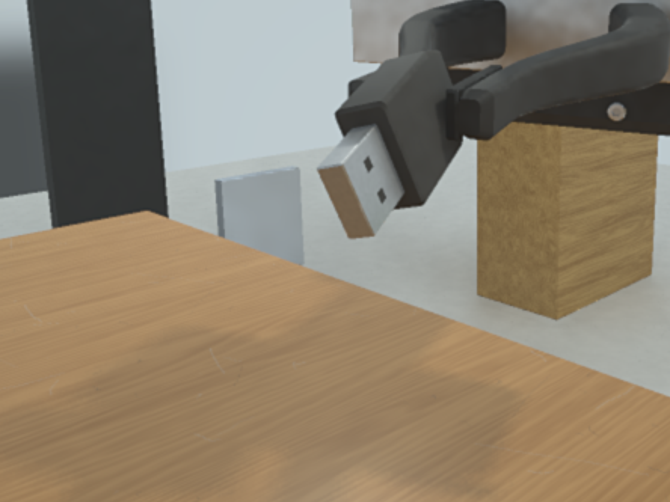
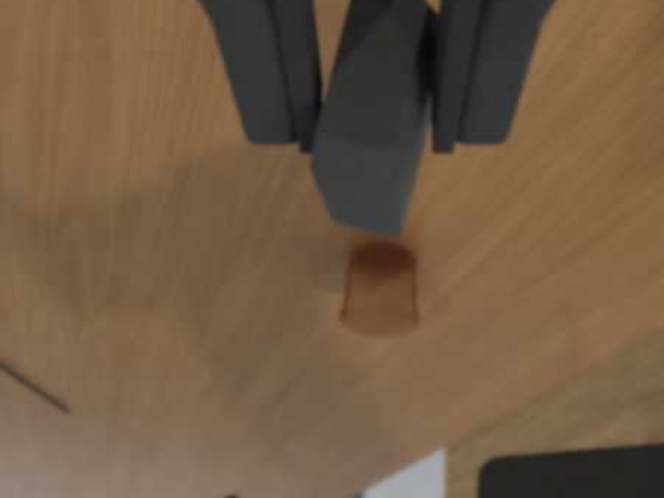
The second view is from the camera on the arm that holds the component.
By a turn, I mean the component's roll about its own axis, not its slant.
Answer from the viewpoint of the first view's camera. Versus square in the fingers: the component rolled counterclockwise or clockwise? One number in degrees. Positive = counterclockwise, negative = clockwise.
15
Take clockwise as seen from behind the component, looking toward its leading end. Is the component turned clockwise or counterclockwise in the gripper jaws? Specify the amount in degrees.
Clockwise, 15°
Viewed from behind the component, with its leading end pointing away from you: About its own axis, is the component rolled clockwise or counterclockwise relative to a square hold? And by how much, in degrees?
Clockwise, 15°
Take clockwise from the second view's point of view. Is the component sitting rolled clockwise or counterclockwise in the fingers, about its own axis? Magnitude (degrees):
Clockwise, 15°
